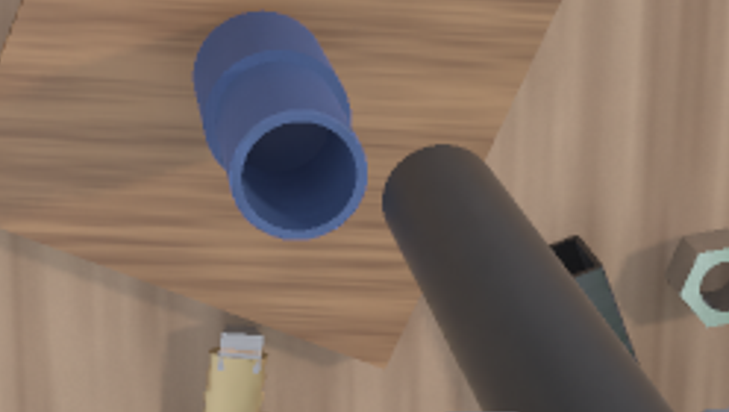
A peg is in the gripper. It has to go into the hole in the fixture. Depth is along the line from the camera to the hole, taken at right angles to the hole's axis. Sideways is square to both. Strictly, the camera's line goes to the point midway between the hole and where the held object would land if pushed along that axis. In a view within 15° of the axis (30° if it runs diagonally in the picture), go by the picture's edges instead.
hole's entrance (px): (299, 176)
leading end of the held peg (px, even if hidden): (438, 197)
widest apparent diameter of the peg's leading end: 106 px
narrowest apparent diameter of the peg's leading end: 97 px
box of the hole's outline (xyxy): [241, 121, 356, 230]
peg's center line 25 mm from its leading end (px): (489, 278)
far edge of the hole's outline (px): (323, 224)
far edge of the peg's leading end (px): (460, 241)
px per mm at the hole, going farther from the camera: 6.1
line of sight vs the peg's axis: 26°
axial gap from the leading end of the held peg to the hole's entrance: 22 mm
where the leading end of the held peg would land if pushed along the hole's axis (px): (403, 141)
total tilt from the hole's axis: 0°
